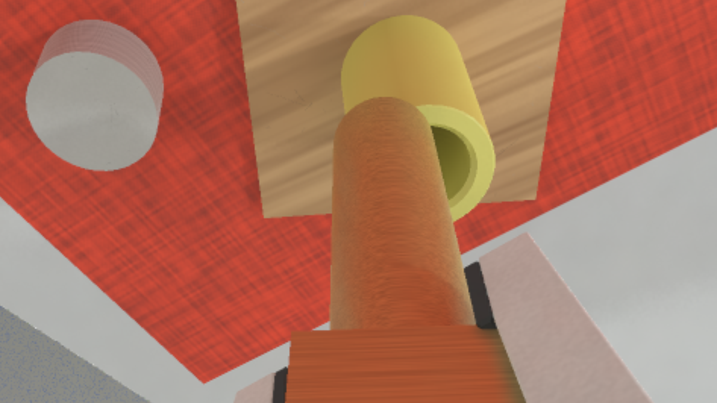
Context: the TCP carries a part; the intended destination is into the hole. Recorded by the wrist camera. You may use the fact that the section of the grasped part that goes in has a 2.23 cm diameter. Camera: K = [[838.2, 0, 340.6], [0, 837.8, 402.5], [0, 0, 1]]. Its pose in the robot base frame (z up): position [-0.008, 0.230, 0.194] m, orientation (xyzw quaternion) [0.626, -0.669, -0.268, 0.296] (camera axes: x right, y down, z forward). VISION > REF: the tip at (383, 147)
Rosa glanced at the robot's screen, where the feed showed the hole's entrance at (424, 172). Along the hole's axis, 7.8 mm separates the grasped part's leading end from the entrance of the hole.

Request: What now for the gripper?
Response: Swing the part's back end 9° further from the camera, pivoting on its tip. Move the part 8.0 mm to the right and 13.8 mm further from the camera. Then slide it straight in.
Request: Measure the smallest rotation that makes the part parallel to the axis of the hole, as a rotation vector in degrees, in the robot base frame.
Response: [3, -9, 0]
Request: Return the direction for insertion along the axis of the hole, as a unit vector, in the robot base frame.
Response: [0.00, 0.00, -1.00]
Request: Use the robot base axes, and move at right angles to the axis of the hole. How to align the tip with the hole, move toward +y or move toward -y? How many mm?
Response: -y, 10.5 mm
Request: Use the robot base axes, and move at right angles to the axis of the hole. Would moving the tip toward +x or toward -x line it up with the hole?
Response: -x
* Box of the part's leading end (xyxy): [333, 97, 433, 194]
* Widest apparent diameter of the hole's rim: 96 px
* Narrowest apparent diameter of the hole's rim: 81 px
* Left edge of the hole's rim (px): (378, 183)
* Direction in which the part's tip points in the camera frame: [0.00, -0.62, 0.78]
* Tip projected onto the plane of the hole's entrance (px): (380, 129)
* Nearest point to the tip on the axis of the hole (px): (428, 190)
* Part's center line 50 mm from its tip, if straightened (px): (409, 291)
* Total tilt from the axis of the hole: 9°
